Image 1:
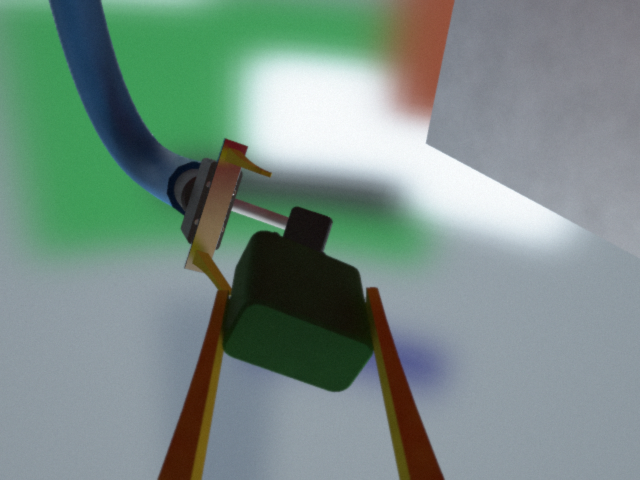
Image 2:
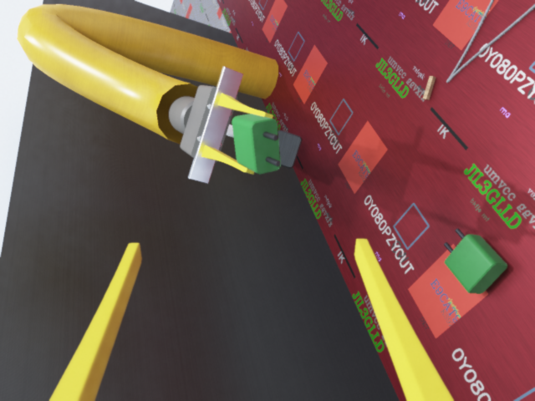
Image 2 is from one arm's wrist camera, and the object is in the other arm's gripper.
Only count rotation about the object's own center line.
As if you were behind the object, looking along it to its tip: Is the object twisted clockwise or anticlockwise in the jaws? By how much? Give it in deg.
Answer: 27 degrees clockwise
